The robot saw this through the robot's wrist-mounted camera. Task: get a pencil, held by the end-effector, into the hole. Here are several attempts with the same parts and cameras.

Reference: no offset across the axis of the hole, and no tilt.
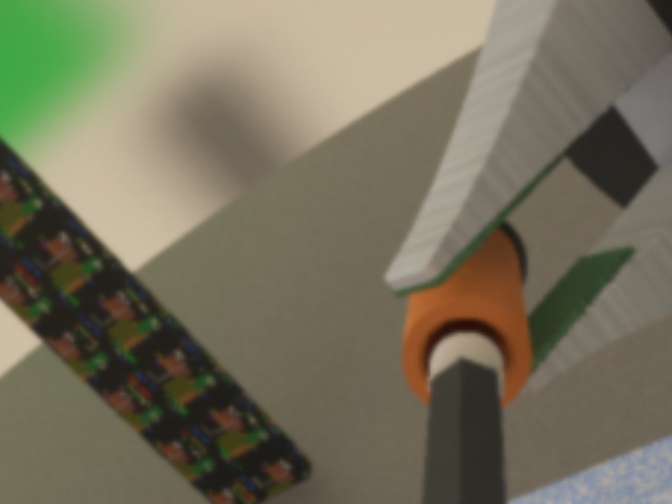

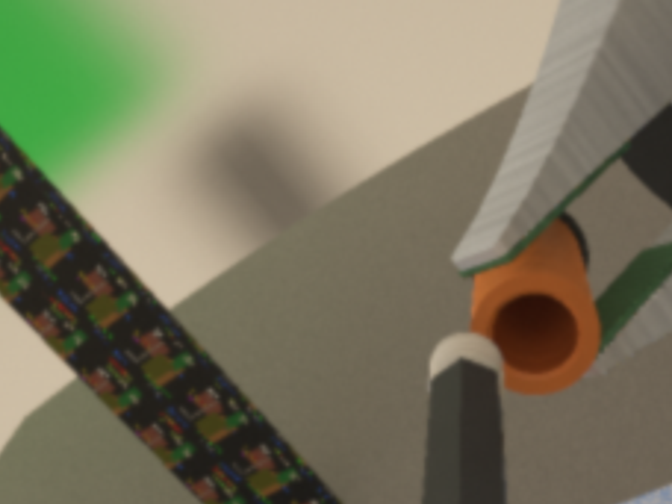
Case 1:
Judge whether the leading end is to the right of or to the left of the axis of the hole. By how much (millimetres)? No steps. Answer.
Left, 8.5 mm

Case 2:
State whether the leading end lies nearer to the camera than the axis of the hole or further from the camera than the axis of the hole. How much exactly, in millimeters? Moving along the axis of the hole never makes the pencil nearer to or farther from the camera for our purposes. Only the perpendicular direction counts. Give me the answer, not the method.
Further, 3.1 mm

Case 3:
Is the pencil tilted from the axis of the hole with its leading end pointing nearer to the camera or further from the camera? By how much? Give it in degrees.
Nearer, 2.7 degrees
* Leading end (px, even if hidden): (466, 362)

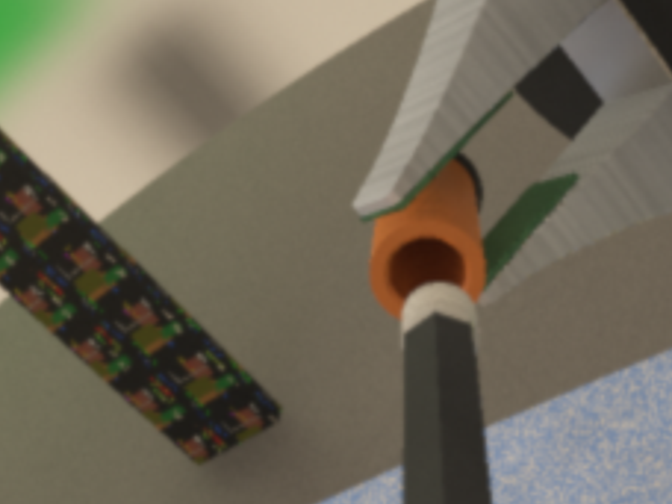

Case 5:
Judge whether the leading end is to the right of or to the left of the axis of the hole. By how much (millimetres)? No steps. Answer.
Right, 1.4 mm

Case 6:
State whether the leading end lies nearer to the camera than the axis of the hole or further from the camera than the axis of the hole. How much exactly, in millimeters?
Nearer, 3.3 mm

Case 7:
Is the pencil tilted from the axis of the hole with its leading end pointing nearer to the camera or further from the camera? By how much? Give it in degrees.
Nearer, 2.3 degrees
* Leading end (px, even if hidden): (439, 312)
